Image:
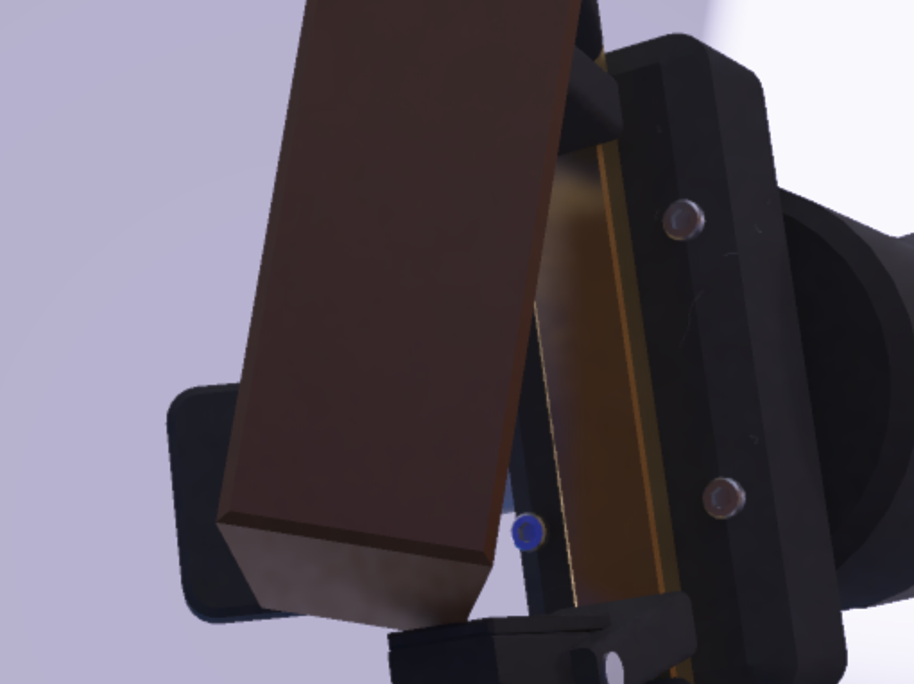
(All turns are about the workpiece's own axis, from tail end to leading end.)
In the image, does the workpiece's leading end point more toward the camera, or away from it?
Toward

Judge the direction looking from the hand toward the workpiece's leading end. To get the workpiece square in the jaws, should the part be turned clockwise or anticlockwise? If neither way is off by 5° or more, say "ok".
Clockwise
